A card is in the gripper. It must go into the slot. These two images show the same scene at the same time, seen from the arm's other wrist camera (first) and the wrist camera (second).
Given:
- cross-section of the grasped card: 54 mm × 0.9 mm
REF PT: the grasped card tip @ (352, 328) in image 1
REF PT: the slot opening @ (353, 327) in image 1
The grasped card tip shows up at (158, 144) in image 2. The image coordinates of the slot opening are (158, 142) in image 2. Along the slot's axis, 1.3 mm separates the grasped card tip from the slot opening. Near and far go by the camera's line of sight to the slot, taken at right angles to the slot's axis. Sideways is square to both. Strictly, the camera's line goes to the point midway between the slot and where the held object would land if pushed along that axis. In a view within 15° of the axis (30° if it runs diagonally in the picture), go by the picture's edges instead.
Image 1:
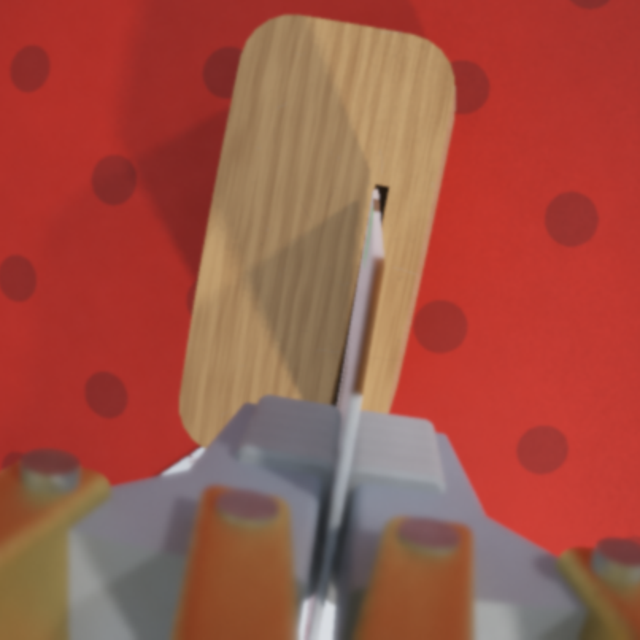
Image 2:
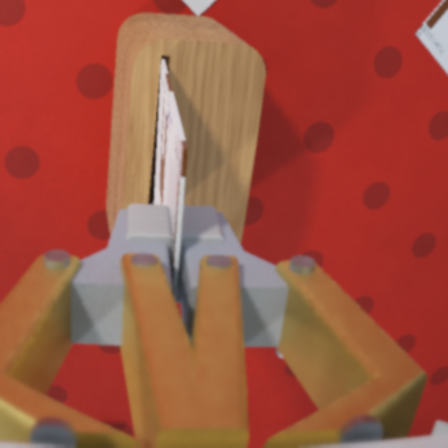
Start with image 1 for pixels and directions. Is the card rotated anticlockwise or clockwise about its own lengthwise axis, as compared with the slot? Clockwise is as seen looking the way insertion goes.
anticlockwise

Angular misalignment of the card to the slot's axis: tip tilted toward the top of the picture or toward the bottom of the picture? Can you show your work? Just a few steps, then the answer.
Tip at (352, 328)
50 mm back along its center line: (341, 423)
If it were straight, that would be at (300, 399)
The difference has a component of 22.7 px toward the bottom of the picture
At about 7.37 px/mm, that's 22.7 / 7.37 = 3.1 mm
Its rear end leans asin(3.1 / 50) = 4° that way, so its tip points toward the top of the picture
=> up
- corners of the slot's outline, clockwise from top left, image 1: (375, 183), (389, 186), (332, 460), (319, 457)
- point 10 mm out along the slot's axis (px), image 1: (345, 337)
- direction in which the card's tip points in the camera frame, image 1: [0.02, -0.16, 0.99]
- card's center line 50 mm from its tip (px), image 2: (166, 208)
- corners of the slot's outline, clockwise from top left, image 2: (161, 55), (170, 55), (154, 222), (146, 221)
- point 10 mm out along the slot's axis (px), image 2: (163, 154)
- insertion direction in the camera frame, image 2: [-0.10, -0.32, 0.94]
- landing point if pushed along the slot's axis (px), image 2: (158, 142)
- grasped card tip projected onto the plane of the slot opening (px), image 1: (353, 327)
